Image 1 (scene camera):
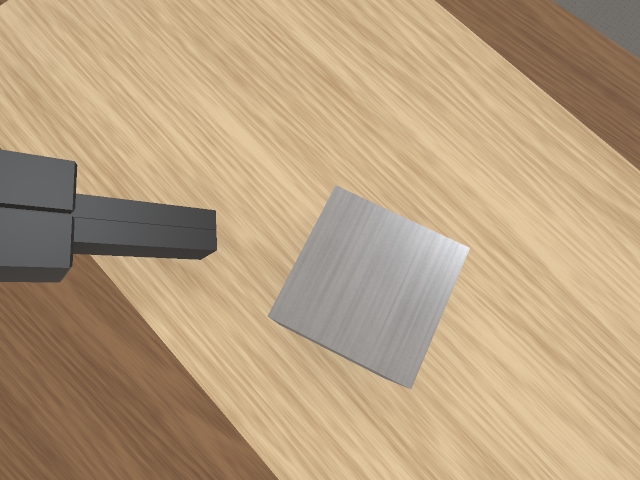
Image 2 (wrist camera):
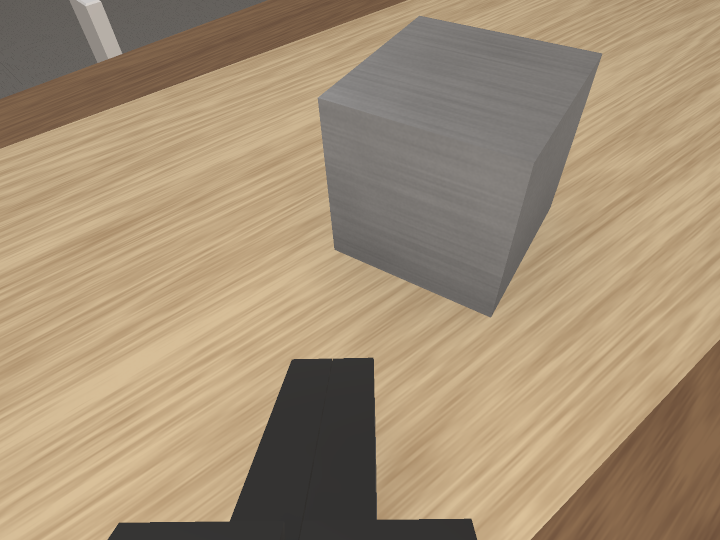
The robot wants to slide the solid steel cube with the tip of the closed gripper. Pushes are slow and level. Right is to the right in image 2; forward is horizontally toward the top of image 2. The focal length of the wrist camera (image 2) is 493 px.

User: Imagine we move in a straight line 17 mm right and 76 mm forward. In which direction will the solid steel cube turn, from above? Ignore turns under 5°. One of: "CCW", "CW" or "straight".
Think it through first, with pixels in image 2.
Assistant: The push goes from (334, 396) to (392, 187).
In image 2, it goes mostly up.
The center of mass is at (454, 162). Projected to the push's height, it's at (448, 203).
The push's line passes left of the center of mass.
Pushing up, left of the center of mass, turns it clockwise.
Answer: CW

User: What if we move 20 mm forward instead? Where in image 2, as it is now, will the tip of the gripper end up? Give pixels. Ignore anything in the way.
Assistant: (337, 327)

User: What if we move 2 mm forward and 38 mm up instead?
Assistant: (318, 291)
